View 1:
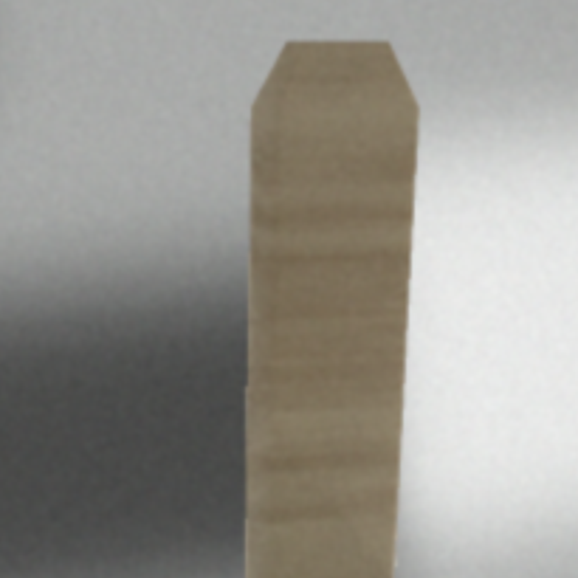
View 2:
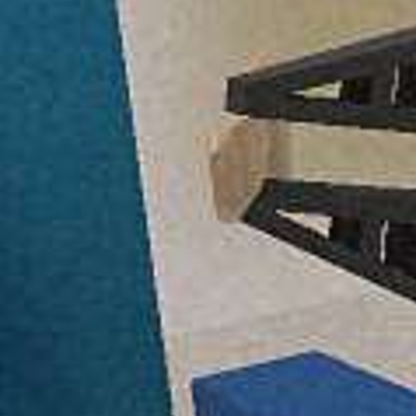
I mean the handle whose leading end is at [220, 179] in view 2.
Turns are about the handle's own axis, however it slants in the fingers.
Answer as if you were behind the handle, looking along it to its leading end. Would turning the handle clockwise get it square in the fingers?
no
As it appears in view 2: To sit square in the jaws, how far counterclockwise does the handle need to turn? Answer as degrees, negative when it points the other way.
-13
